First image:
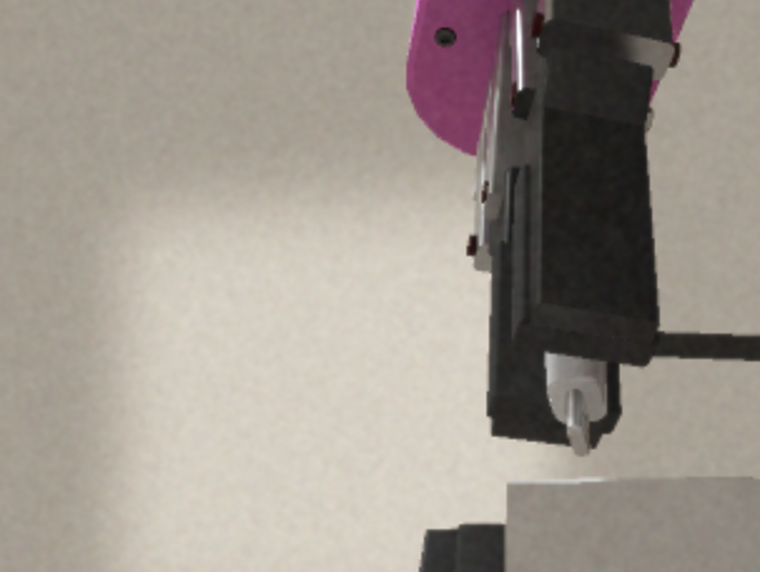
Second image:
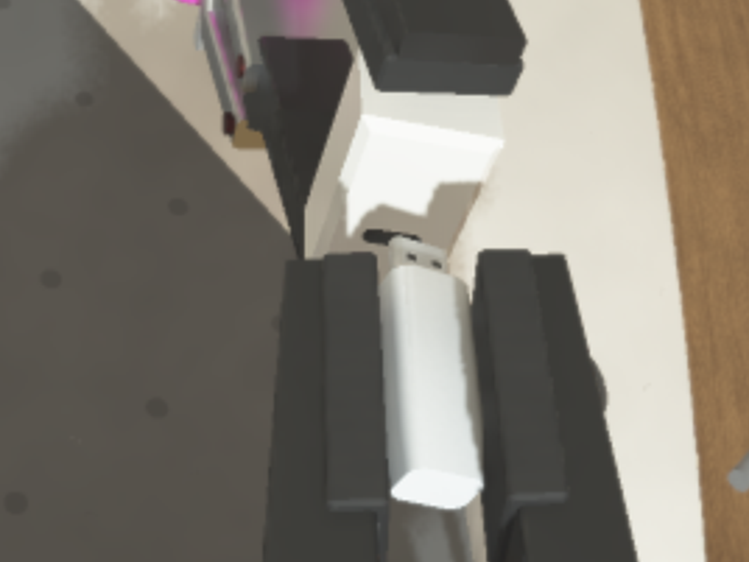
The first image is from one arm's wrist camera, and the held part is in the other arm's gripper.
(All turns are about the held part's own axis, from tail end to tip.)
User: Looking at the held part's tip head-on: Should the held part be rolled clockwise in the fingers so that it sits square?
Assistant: Yes
